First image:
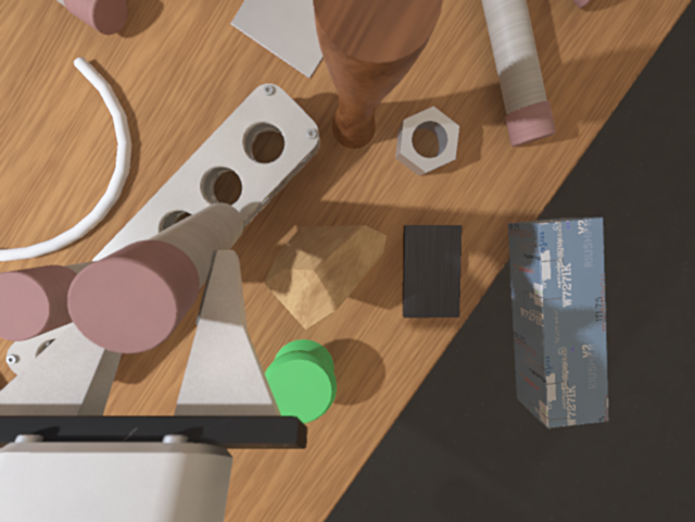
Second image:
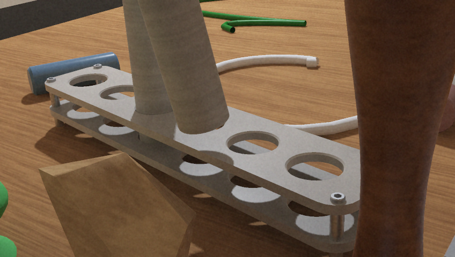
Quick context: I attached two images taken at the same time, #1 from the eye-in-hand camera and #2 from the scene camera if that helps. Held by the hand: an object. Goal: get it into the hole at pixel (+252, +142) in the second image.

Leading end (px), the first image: (221, 224)
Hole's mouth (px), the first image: (221, 186)
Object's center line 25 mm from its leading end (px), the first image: (209, 234)
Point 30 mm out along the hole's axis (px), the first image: (200, 180)
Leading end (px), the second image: (203, 120)
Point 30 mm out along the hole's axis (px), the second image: (250, 74)
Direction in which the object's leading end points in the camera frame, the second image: [0.23, 0.85, 0.47]
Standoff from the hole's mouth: 12.2 mm
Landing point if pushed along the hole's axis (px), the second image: (205, 147)
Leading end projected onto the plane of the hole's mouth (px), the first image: (228, 223)

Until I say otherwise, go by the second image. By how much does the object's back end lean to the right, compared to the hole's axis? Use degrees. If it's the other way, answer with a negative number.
-10.5

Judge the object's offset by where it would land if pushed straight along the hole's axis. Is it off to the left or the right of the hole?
left

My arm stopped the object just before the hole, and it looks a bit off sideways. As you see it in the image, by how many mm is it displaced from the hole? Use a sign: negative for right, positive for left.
+19.8 mm

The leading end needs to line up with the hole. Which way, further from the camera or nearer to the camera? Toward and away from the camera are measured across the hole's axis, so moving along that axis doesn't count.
Further

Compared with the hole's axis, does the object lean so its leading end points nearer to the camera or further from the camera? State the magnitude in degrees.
4.8° further

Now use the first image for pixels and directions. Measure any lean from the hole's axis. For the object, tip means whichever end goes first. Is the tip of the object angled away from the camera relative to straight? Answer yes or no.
yes

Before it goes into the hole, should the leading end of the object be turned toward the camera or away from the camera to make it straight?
toward
